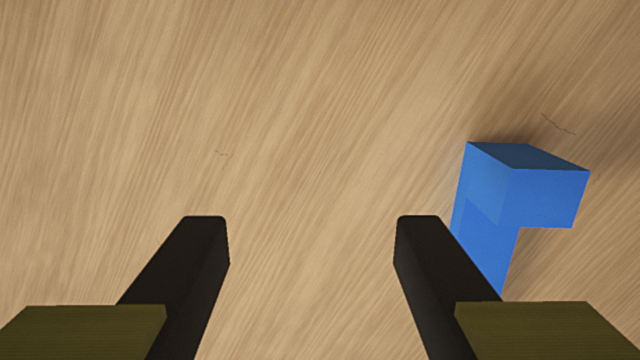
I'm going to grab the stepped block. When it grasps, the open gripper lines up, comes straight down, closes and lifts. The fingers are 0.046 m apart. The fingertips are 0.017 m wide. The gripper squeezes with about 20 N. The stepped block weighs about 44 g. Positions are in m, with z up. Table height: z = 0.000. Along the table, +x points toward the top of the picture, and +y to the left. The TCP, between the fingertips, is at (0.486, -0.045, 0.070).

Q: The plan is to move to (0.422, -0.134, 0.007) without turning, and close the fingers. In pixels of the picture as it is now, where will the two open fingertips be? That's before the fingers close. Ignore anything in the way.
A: (439, 281) and (525, 280)

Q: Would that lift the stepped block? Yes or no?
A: Yes

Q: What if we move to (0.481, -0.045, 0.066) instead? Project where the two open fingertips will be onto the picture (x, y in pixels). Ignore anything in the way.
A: (234, 247) and (389, 246)

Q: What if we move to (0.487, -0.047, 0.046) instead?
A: (251, 199) and (384, 199)

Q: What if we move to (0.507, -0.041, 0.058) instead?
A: (219, 153) and (377, 154)

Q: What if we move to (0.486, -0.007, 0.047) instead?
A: (134, 205) and (269, 205)

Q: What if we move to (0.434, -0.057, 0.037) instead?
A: (288, 305) and (396, 304)

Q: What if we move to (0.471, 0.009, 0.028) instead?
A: (124, 219) and (238, 218)
